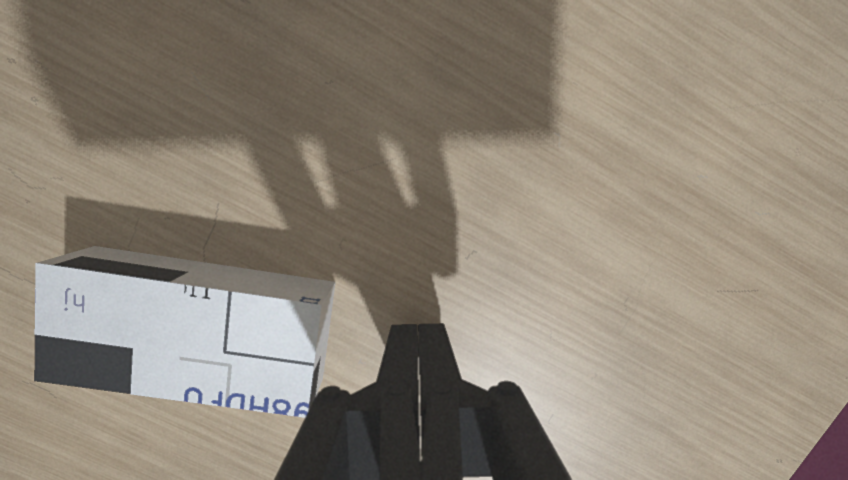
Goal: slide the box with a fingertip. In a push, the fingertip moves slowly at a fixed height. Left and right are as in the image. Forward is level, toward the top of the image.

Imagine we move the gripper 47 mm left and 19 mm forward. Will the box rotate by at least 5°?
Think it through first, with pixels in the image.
The push goes from [418, 348] to [274, 294].
In the image, it goes mostly left.
The center of mass is at [195, 328]. Projected to the push's height, it's at [206, 319].
The push's line passes above the center of mass.
Pushing left, above the center of mass, turns it counterclockwise.
Answer: Yes.
